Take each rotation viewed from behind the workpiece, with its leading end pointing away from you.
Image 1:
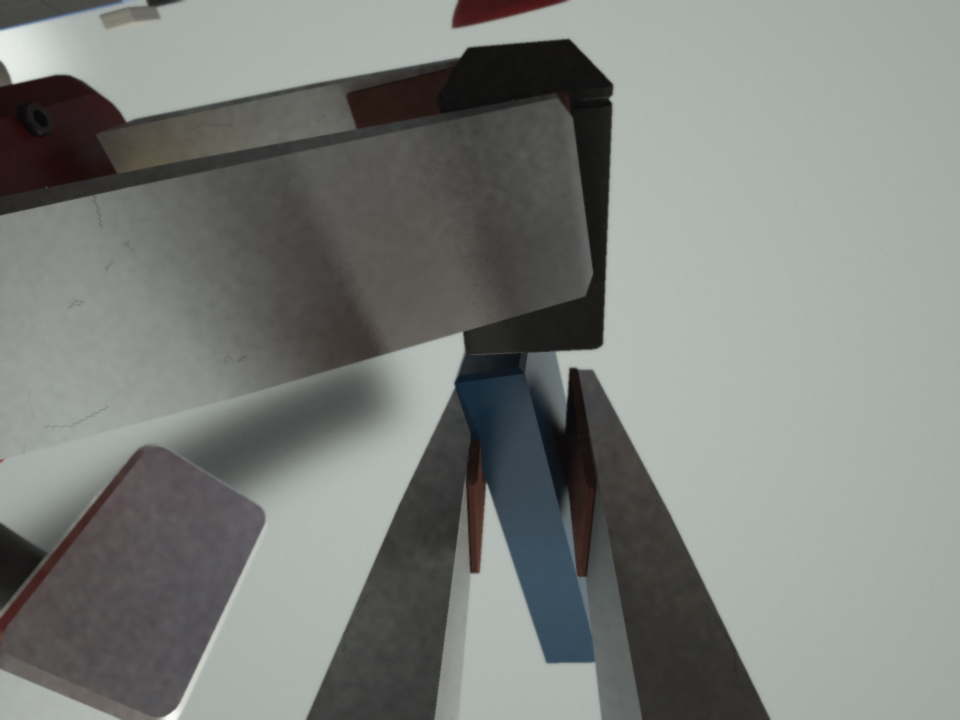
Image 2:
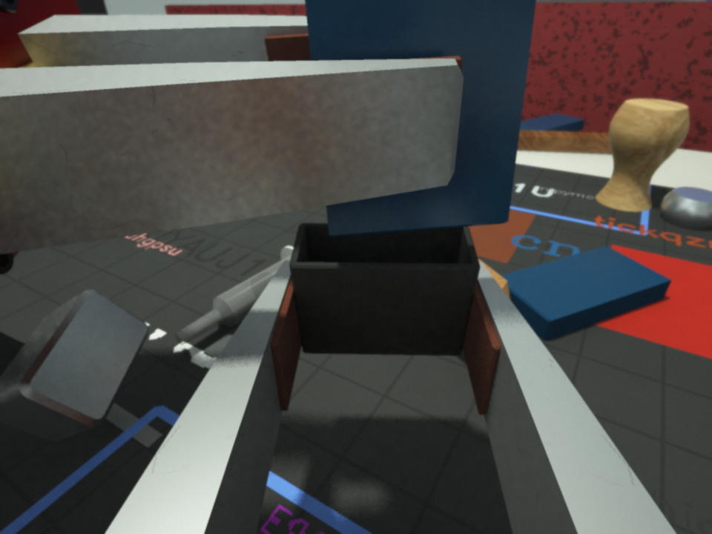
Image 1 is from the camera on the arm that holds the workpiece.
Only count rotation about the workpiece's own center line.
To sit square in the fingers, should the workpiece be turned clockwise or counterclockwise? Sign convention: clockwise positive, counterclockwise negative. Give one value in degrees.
5
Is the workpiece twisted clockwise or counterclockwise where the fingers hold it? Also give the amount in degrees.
counterclockwise, 5 degrees
